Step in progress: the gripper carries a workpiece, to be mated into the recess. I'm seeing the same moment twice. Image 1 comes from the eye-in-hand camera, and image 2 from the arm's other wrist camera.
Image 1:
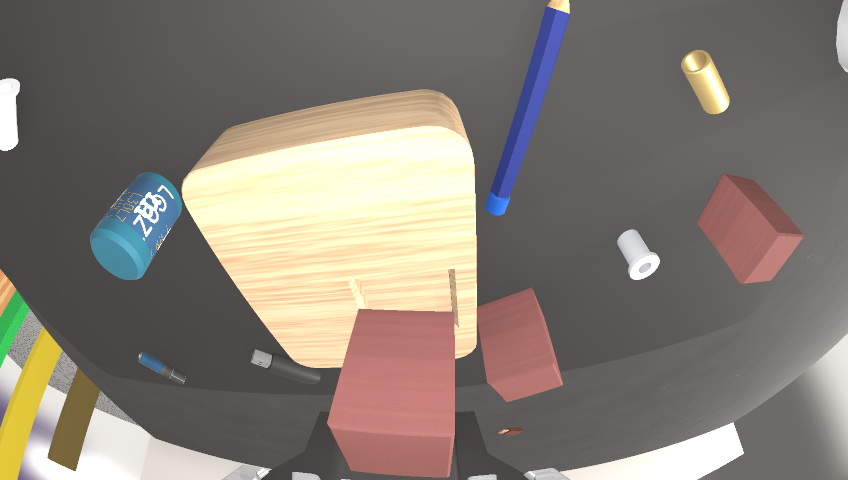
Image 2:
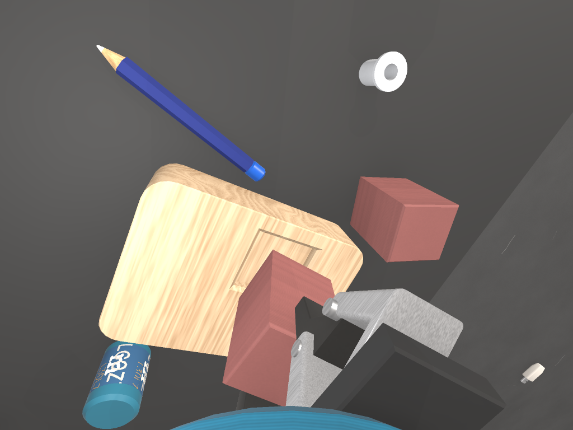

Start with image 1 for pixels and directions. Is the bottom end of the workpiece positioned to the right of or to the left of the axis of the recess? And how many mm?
Left, 0.1 mm

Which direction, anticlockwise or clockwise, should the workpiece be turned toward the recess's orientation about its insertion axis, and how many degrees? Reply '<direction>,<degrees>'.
anticlockwise,5

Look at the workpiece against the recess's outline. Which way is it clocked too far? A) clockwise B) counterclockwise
A

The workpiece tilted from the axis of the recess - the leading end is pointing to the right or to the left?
Right

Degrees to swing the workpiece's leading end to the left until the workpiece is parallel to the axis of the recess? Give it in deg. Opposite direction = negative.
6

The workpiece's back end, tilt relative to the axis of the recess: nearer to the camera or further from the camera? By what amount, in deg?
Nearer, 11°

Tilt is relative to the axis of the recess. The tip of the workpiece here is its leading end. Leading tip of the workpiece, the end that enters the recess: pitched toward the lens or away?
Away

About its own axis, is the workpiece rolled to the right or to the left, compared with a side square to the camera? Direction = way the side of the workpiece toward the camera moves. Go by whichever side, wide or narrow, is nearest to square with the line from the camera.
Left
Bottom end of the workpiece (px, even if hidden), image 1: [408, 340]
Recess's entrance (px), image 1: [407, 306]
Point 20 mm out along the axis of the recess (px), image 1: [409, 353]
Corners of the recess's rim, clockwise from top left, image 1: [354, 283], [449, 273], [453, 326], [374, 333]
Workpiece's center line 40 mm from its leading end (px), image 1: [396, 442]
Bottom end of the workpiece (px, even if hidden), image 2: [284, 287]
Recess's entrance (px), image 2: [276, 269]
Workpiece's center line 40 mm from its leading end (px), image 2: [285, 360]
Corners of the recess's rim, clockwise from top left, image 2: [260, 233], [318, 251], [290, 300], [234, 287]
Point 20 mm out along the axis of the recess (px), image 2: [285, 294]
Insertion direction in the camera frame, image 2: [-0.23, -0.41, 0.88]
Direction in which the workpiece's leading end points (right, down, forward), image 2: [-0.02, -0.40, 0.92]
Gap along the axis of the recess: 14.3 mm
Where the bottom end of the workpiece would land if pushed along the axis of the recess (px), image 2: [278, 270]
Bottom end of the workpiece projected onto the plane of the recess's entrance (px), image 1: [407, 308]

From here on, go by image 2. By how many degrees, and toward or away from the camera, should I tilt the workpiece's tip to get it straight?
5 degrees, toward the camera.

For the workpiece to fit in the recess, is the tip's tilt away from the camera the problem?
Yes
